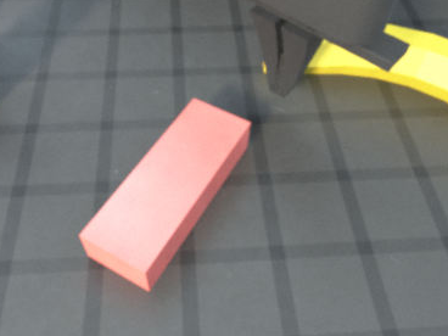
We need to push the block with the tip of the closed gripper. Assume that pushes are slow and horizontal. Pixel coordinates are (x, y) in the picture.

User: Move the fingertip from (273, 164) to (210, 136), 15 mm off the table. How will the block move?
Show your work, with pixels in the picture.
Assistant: In the picture, it goes mostly left.
The center of mass is at (173, 185).
The push's line passes above the center of mass.
Pushing left, above the center of mass, turns it counterclockwise.
Answer: It slides, and turns counterclockwise by about 20° (seen from above).
